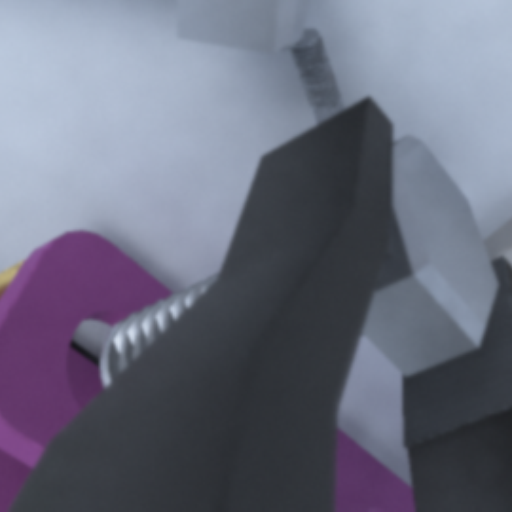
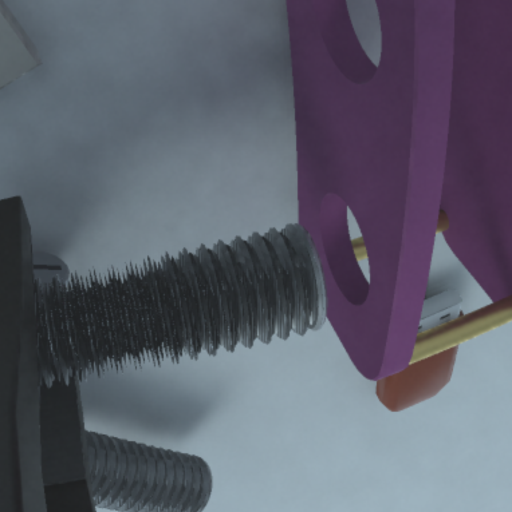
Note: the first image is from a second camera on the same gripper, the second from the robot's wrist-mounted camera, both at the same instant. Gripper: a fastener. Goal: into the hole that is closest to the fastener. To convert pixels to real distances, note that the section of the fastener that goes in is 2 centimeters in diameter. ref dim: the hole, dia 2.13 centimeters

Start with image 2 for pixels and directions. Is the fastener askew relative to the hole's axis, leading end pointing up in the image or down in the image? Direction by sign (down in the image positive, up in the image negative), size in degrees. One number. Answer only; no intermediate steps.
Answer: 3

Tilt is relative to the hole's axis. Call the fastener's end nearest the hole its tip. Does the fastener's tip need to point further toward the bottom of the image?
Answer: No

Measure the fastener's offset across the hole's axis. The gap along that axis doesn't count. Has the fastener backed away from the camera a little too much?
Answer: No

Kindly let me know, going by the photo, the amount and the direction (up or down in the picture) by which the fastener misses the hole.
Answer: Down, 2.7 mm

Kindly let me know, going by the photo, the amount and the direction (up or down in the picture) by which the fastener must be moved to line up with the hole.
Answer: Up, 2.7 mm
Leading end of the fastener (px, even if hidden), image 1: (140, 370)
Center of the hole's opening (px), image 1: (114, 365)
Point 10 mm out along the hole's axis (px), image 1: (151, 349)
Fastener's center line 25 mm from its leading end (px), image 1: (247, 320)
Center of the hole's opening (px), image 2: (343, 249)
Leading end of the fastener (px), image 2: (309, 276)
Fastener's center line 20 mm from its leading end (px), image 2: (200, 301)
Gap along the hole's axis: 8.7 mm
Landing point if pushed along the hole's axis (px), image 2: (352, 262)
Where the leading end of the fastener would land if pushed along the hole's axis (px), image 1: (107, 384)
